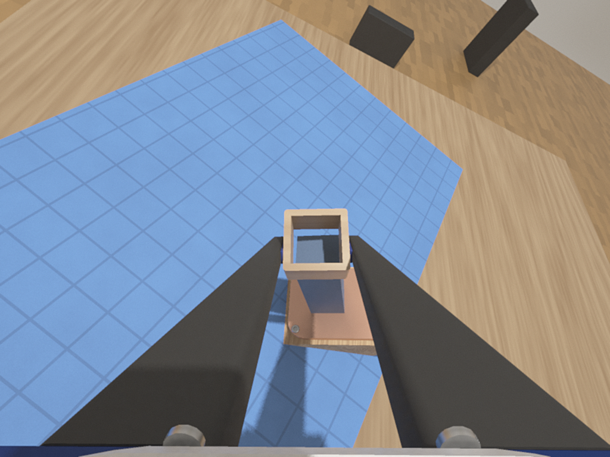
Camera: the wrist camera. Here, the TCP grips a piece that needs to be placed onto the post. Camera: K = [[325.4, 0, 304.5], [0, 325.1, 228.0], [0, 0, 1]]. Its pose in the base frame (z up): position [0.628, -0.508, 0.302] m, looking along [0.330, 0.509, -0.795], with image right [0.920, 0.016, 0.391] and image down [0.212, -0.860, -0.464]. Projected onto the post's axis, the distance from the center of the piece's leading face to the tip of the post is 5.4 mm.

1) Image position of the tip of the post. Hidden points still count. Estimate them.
(317, 254)
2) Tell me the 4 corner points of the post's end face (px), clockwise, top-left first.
(297, 235), (339, 234), (339, 273), (294, 274)
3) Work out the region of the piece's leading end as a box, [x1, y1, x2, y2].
[286, 223, 347, 279]
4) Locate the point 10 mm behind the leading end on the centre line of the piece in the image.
(316, 243)
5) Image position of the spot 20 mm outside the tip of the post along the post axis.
(312, 233)
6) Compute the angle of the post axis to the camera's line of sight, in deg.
27.7
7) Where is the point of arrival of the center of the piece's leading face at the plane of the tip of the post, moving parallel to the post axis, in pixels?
(317, 255)
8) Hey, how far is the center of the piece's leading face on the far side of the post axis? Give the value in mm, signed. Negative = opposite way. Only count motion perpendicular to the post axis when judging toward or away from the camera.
-0.8
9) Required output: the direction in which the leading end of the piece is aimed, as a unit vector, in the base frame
[0.42, 0.15, -0.90]
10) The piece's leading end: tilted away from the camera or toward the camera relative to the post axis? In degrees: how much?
10.8 degrees away
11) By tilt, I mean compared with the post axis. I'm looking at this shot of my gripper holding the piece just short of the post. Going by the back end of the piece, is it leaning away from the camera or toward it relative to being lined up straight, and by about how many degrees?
Toward the camera, 10.8°
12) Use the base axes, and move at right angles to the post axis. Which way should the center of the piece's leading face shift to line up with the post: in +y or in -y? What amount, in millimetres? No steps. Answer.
0.8 mm +y
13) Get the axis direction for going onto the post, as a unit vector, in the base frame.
[0.52, -0.02, -0.86]
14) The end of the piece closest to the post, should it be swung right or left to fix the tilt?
It should be swung right.
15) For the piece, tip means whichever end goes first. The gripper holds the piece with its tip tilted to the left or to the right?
The tip is tilted to the left.
